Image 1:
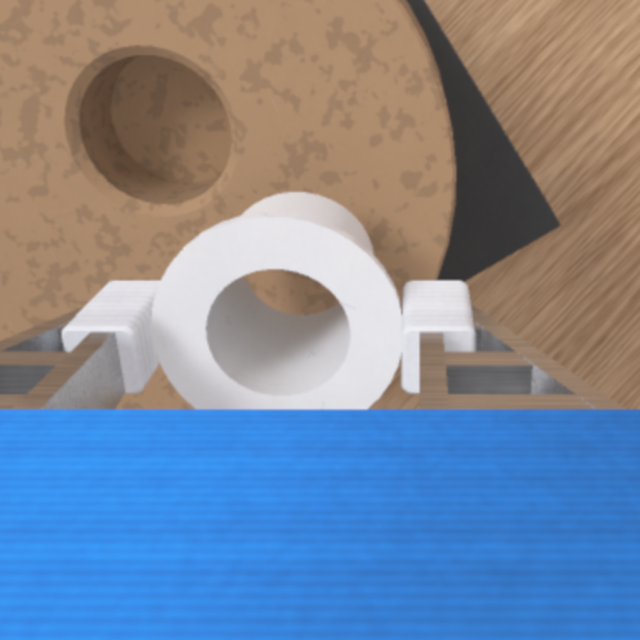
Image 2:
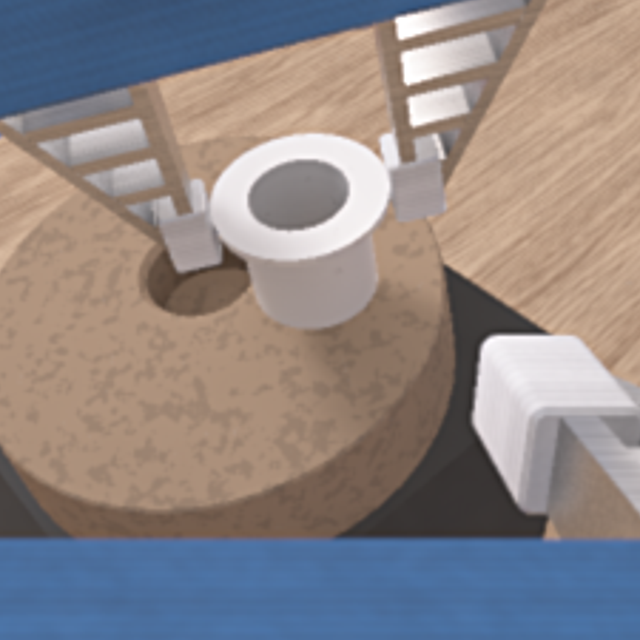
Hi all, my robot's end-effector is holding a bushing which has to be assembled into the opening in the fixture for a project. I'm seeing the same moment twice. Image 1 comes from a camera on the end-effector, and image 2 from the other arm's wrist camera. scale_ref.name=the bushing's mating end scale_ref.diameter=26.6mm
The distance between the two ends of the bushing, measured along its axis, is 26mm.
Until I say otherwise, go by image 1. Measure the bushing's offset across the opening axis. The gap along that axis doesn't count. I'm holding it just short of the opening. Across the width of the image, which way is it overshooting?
To the right.
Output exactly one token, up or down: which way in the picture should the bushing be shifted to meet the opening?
up
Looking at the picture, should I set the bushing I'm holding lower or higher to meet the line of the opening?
higher
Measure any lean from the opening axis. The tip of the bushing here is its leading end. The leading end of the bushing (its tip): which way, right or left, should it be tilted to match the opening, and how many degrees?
Right, 2°
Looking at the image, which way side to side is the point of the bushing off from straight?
Left
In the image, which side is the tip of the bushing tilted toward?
Left
